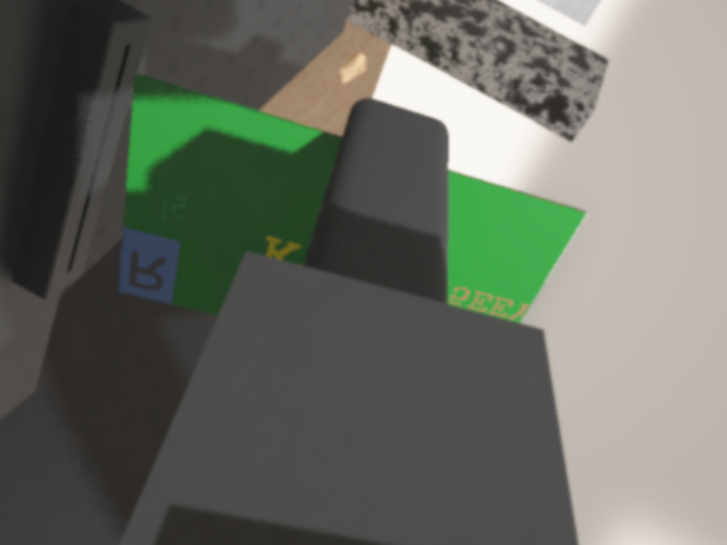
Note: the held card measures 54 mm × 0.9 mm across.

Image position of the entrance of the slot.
[96, 168]

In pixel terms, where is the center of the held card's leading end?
[126, 194]

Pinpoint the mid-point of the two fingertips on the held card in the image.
[357, 240]

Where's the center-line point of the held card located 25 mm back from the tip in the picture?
[254, 229]

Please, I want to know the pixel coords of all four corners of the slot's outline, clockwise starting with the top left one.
[124, 49], [130, 48], [72, 267], [67, 270]

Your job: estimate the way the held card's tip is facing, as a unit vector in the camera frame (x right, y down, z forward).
[-0.94, -0.29, -0.18]

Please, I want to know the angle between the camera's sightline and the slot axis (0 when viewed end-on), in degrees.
63.2 degrees

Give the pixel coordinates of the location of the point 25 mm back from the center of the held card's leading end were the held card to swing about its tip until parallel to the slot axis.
[238, 256]

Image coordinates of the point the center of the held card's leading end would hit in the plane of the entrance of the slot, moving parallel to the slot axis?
[88, 174]

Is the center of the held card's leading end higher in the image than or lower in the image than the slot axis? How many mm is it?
lower, 1.7 mm

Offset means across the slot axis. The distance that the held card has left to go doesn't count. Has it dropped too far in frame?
Yes

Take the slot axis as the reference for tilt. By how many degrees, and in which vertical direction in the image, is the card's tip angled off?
14.0° down

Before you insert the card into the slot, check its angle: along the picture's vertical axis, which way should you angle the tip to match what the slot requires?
Up

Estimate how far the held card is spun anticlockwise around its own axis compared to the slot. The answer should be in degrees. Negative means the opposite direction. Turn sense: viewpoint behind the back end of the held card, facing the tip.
+8.7

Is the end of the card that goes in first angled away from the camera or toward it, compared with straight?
toward

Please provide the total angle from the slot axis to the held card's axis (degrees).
15.8 degrees
